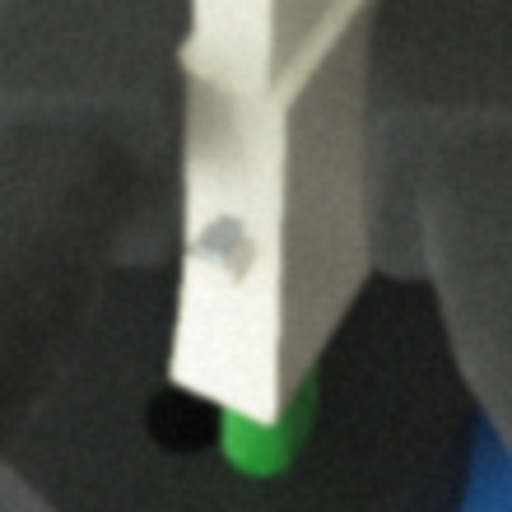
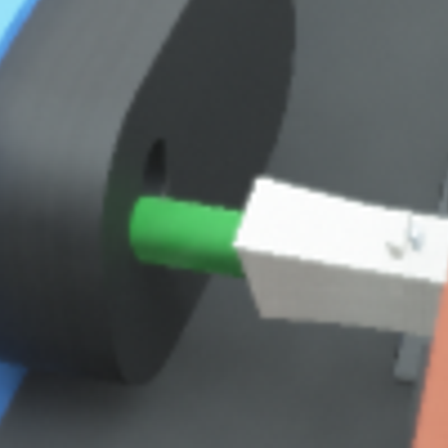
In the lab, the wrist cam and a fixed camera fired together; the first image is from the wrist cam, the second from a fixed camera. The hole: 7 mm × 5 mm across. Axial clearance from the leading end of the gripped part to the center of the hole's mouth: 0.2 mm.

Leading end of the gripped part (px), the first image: [269, 430]
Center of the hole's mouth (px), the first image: [198, 407]
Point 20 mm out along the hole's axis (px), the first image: [200, 199]
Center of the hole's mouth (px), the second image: [156, 177]
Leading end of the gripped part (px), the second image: [141, 228]
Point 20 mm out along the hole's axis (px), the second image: [375, 215]
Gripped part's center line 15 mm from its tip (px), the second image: [306, 256]
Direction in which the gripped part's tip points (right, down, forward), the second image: [-0.97, -0.15, 0.17]
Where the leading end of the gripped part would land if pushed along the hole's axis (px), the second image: [140, 227]
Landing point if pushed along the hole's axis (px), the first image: [269, 432]

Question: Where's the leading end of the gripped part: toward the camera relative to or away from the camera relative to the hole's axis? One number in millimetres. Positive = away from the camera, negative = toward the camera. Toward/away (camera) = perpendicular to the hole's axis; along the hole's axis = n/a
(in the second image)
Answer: -1.7

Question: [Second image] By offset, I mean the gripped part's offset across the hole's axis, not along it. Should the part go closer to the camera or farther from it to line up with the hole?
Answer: Farther

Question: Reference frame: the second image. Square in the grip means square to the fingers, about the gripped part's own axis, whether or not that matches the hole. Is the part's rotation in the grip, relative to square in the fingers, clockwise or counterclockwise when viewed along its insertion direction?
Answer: Clockwise

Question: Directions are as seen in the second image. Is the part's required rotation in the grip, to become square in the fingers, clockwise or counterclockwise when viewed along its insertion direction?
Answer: Counterclockwise

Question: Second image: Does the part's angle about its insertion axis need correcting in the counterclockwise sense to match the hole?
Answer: No.

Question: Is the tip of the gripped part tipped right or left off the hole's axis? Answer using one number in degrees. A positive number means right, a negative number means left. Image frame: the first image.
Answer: 0

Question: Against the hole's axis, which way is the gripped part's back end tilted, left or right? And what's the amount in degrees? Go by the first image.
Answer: 0 degrees
